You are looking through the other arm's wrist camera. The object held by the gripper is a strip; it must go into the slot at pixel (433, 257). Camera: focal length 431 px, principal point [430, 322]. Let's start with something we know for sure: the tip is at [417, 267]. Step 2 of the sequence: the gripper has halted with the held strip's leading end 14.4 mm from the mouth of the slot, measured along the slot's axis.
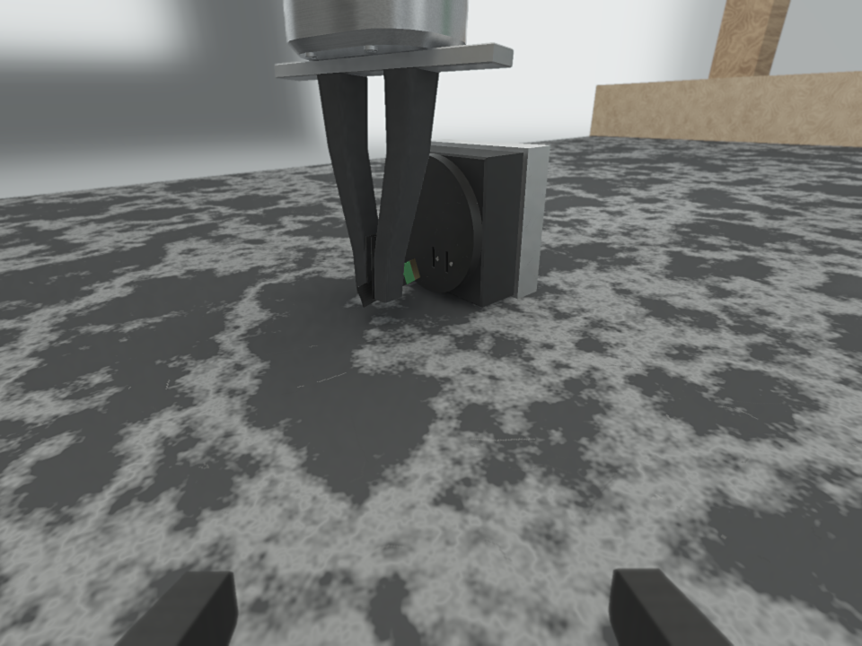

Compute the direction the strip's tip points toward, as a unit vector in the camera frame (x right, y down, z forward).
[0.70, -0.45, 0.55]
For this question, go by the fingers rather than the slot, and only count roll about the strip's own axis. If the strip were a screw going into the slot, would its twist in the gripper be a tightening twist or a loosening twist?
It would be a loosening twist of 13 degrees.
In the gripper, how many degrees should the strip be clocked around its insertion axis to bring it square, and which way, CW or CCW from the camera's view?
13° CW
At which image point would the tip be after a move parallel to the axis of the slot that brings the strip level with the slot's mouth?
[437, 261]
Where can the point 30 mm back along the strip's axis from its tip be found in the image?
[374, 290]
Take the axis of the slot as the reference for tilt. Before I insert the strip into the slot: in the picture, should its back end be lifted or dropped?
Lifted
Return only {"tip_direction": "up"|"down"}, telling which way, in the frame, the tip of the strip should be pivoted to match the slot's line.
{"tip_direction": "down"}
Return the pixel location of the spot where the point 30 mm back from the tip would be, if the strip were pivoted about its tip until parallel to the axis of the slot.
[370, 281]
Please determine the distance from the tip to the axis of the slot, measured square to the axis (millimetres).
4.1 mm
